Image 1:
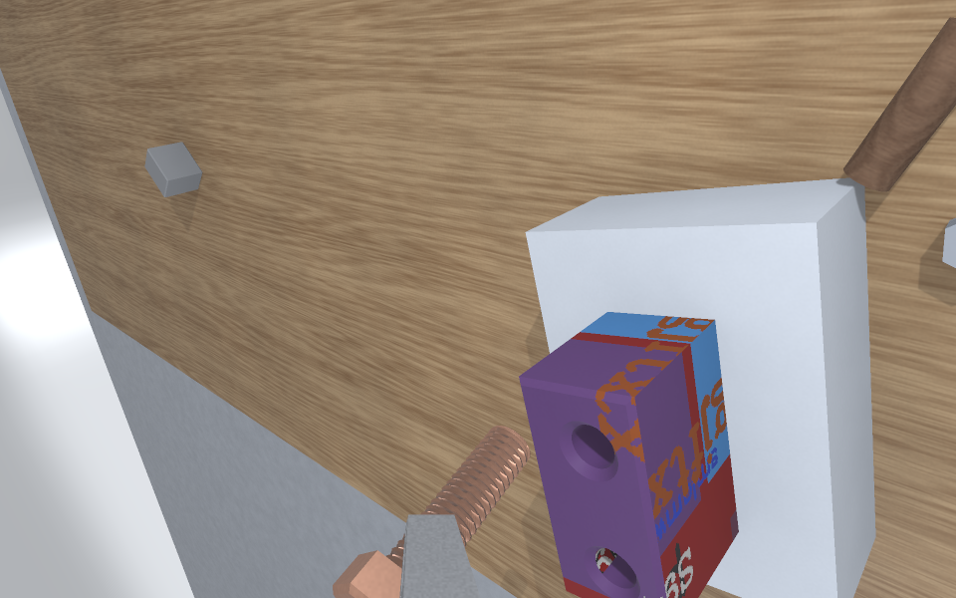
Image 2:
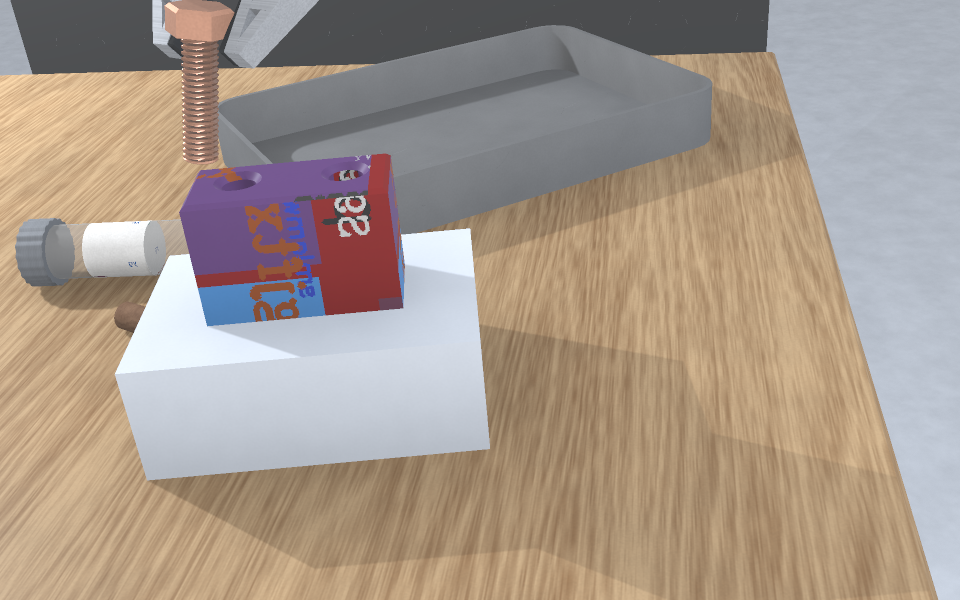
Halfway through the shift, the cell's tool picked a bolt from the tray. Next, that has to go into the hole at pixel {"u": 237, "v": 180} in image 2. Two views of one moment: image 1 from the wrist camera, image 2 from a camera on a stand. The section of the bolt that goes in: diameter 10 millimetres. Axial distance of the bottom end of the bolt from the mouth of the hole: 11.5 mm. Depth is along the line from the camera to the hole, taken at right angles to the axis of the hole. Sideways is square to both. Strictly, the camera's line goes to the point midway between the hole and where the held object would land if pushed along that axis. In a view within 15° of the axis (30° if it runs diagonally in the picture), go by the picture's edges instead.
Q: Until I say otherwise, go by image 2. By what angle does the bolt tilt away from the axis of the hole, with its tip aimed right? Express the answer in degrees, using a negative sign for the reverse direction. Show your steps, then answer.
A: Tip at [200, 159]
30 mm back along its center line: [200, 52]
If it were straight, that would be at [177, 53]
The difference has a component of 22.8 px right
At about 3.85 px/mm, that's 22.8 / 3.85 = 5.9 mm
Its rear end leans asin(5.9 / 30) = 11° that way, so its tip points left
So: -11
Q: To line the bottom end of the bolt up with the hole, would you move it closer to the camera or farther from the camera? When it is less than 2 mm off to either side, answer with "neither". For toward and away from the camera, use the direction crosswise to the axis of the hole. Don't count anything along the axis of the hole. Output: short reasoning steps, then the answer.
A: Image 2: tip at [200, 159], hole at [237, 180]
Image 1: tip at [510, 442], hole at [587, 451]
Let g be the gap along the axis, d the offset away from image 2's camera, and s the offset to the right in image 2
s ≈ -8.7 mm
In image 2 it looks 7.7 mm out along the axis: 0.93 g + 0.37 d + 0.01 s = 7.7
In image 1 it looks 10.1 mm out along the axis: 0.75 g - 0.56 d + 0.35 s = 10.1
Solving: g = 11.6 mm, d = -8.0 mm
So: farther
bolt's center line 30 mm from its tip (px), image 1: [418, 562]
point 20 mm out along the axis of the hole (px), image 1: [529, 508]
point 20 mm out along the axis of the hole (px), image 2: [223, 116]
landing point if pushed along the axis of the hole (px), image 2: [209, 196]
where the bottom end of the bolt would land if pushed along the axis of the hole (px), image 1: [543, 415]
